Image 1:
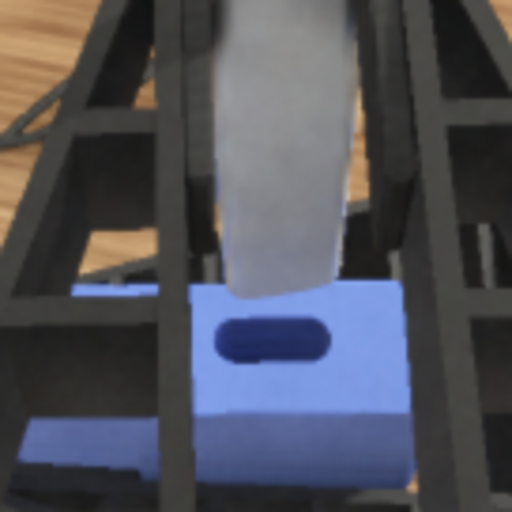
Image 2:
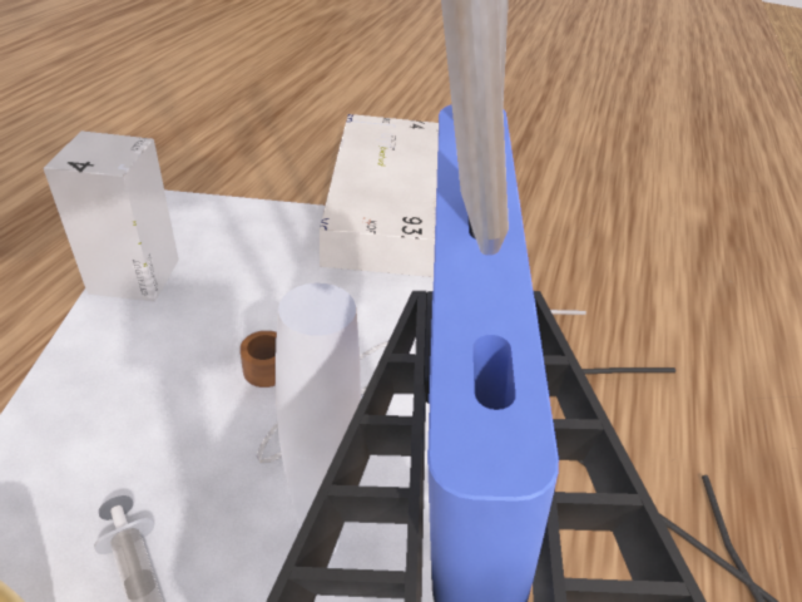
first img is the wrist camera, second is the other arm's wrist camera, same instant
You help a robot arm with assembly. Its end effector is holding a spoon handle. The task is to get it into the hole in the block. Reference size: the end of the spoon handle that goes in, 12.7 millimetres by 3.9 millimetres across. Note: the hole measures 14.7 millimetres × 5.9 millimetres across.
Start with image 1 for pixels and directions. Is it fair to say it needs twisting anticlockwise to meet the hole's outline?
No
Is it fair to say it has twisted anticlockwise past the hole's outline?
Yes
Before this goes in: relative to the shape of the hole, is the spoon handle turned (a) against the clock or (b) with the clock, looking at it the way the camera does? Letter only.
a
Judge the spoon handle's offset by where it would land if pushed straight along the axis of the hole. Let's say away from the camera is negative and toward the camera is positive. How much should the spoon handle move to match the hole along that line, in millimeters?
-2 mm
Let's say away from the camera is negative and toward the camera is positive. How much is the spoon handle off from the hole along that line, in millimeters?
+2 mm
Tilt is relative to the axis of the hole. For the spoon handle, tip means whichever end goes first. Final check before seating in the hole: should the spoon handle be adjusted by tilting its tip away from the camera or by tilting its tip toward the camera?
It should be adjusted by tilting its tip 6° toward the camera.
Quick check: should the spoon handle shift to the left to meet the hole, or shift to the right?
It should shift to the left.
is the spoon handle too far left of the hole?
no
